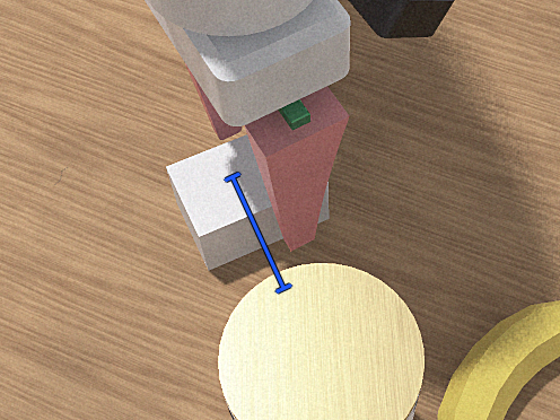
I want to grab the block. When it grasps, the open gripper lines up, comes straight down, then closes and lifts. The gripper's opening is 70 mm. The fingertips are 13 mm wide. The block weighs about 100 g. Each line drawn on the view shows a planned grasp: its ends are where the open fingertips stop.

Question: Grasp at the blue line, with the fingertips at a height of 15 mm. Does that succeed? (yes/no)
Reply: no
